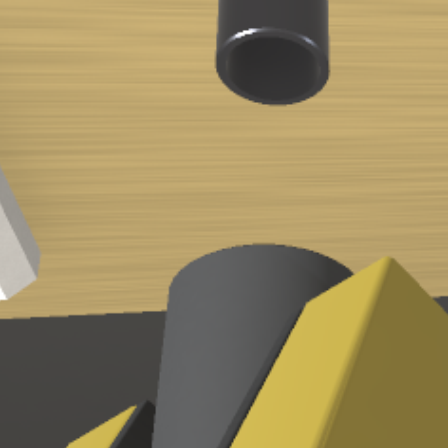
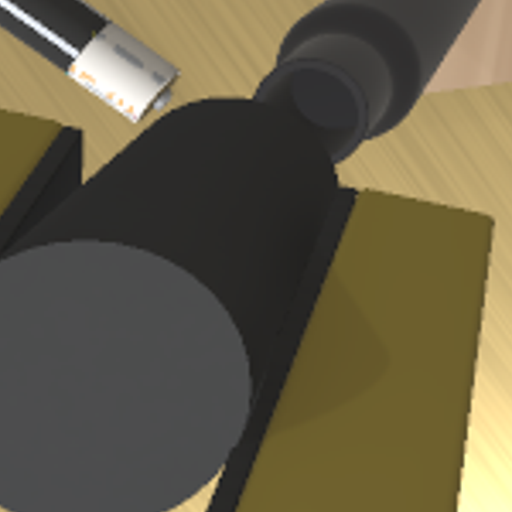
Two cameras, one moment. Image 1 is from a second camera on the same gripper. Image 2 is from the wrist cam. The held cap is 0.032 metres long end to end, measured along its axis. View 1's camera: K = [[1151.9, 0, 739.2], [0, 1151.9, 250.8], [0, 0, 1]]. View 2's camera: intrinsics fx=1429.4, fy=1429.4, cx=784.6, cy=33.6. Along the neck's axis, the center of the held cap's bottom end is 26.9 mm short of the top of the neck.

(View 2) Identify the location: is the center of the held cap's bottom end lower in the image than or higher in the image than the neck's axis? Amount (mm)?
0 mm

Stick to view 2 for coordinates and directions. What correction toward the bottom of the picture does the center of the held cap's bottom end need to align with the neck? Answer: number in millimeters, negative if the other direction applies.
0

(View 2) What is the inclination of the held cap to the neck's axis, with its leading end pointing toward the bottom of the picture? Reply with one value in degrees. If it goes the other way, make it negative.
-1

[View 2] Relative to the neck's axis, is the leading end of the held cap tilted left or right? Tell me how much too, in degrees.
left, 2 degrees

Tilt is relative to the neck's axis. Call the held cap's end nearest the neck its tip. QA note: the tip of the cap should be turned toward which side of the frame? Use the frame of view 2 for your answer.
Right

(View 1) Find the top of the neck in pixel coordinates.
(273, 69)

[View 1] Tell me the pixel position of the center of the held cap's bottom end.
(269, 295)

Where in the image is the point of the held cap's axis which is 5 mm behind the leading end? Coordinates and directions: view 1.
(267, 346)

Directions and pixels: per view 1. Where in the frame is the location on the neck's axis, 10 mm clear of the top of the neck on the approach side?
(272, 145)

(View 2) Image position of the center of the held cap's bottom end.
(231, 199)

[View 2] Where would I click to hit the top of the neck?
(309, 114)

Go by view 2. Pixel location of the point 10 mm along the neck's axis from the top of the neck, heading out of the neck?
(284, 141)

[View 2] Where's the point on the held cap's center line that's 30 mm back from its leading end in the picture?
(101, 372)

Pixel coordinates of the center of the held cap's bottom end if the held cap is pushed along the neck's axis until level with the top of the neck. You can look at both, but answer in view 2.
(310, 115)

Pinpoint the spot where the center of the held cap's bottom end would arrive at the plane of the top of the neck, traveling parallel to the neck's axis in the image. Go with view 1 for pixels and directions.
(272, 69)
